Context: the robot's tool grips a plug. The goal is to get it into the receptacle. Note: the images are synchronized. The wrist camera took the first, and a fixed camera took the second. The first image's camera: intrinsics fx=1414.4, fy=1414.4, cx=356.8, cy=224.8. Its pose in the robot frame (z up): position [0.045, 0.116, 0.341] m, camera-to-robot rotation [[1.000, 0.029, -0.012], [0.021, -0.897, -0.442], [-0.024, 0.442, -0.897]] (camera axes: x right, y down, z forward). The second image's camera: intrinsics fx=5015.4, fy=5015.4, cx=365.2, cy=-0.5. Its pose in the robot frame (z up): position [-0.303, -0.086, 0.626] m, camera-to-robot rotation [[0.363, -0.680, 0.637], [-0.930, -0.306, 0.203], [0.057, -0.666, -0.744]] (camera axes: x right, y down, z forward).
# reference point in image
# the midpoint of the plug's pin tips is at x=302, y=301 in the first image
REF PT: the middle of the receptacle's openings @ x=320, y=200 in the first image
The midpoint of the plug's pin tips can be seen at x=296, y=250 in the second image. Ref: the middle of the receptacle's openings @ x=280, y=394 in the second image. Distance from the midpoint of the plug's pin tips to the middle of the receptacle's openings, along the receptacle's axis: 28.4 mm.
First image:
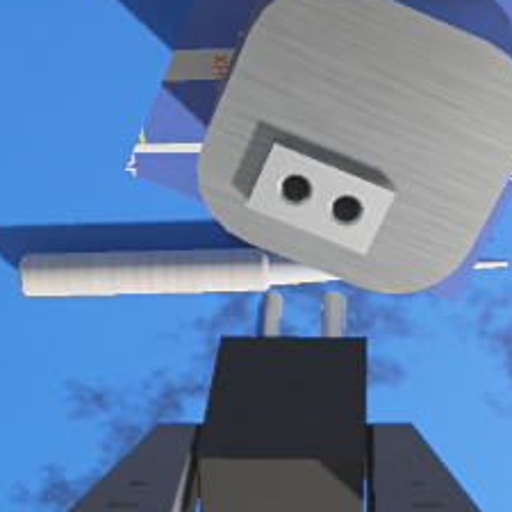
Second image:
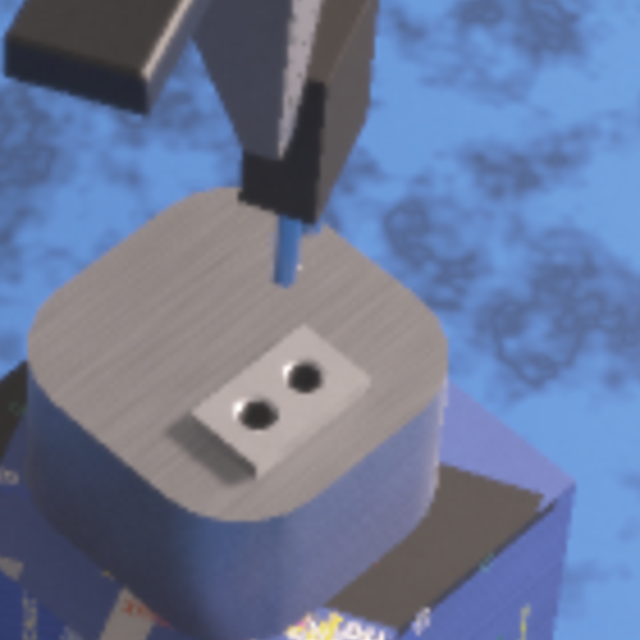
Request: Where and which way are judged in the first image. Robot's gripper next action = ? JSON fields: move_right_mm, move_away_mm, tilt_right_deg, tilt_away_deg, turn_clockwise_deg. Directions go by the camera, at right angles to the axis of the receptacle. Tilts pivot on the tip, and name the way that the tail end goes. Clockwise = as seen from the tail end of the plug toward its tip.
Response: {"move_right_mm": 0.8, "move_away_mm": -1.0, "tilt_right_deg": 0, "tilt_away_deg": 0, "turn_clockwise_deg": 24}
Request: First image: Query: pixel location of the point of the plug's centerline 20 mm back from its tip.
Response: x=293, y=388
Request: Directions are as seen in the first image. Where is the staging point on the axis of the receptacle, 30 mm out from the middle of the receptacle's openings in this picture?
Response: x=309, y=301
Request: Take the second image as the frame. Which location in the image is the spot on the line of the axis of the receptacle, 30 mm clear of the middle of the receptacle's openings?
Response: x=292, y=233
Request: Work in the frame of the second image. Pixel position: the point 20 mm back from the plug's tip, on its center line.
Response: x=305, y=136
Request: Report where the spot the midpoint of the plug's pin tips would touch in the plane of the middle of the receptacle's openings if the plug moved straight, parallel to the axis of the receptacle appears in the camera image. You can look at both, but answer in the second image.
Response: x=284, y=402
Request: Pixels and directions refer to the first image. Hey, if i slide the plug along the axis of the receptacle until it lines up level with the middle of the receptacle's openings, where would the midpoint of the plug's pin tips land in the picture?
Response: x=314, y=205
